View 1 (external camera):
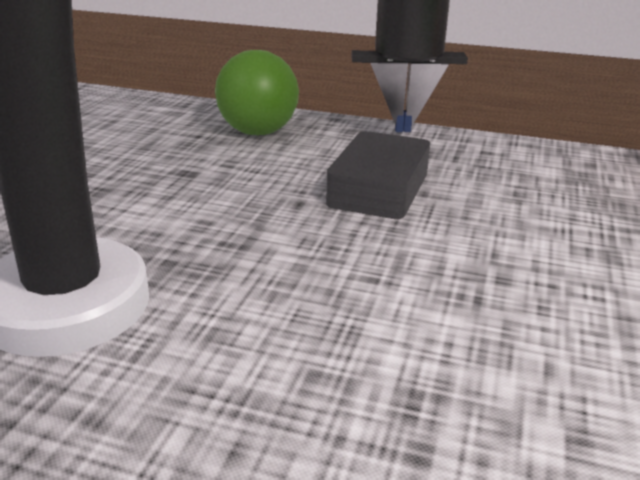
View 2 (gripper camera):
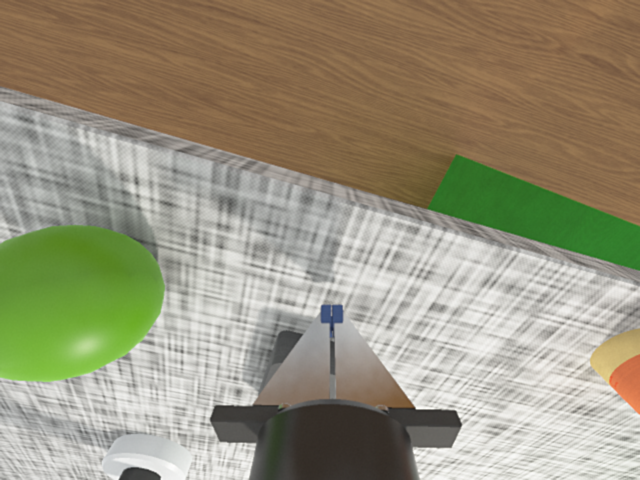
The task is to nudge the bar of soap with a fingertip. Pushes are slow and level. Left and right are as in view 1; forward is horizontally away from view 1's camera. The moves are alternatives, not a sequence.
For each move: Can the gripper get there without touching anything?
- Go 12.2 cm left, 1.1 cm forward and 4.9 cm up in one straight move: No
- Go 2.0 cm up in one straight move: Yes
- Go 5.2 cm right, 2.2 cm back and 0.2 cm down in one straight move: Yes
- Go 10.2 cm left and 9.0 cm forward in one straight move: Yes
